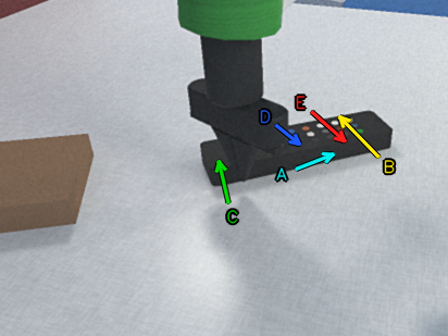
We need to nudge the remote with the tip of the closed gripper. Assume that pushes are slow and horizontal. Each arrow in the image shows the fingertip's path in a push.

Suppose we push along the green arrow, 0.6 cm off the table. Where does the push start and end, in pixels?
From [228, 202] to [219, 161]

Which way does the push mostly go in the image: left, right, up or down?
up

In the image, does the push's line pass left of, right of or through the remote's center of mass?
Left of it

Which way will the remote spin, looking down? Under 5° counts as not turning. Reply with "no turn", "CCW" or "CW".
CW
